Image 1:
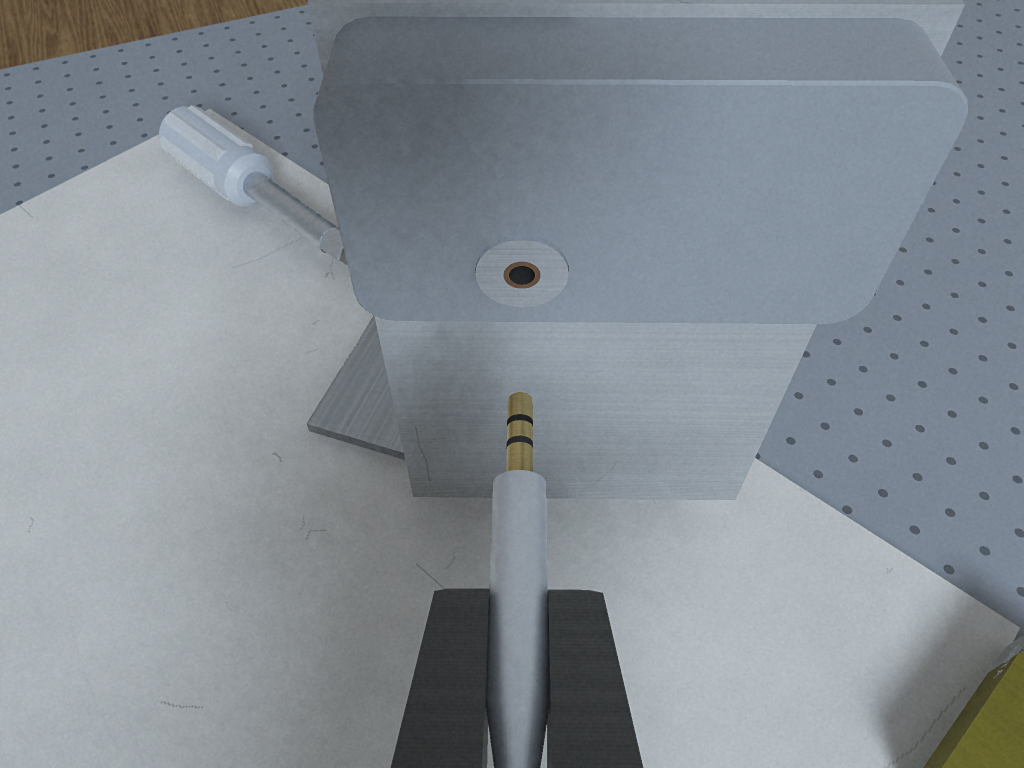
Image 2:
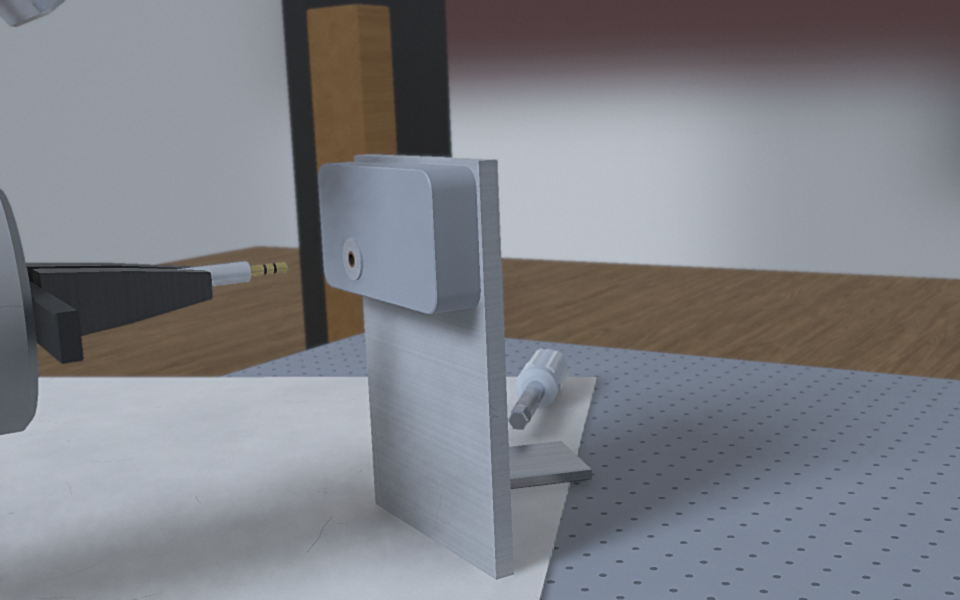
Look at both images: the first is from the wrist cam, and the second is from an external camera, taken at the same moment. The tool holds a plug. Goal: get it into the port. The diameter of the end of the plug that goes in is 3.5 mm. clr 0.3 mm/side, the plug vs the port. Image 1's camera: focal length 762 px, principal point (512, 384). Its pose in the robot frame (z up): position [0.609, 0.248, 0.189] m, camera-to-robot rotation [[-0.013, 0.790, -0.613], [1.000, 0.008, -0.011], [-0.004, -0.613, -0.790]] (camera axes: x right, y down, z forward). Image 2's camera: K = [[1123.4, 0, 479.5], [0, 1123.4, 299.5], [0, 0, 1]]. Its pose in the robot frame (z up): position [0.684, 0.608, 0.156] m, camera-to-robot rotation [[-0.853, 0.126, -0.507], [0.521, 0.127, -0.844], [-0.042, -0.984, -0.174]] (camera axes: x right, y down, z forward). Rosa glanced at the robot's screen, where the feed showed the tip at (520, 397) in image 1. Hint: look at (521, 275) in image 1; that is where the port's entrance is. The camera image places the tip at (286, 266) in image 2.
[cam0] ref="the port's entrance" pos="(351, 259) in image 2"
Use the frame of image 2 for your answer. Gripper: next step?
It's lined up and straight, so push it straight in.
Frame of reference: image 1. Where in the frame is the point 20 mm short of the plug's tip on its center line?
(519, 525)
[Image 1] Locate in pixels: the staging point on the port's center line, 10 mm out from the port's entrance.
(521, 321)
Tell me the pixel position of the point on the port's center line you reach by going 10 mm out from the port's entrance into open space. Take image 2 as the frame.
(325, 262)
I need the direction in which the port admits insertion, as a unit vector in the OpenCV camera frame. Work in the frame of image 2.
[0.85, -0.13, 0.51]
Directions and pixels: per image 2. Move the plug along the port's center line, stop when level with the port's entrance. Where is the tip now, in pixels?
(351, 259)
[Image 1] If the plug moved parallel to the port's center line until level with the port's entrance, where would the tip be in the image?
(521, 275)
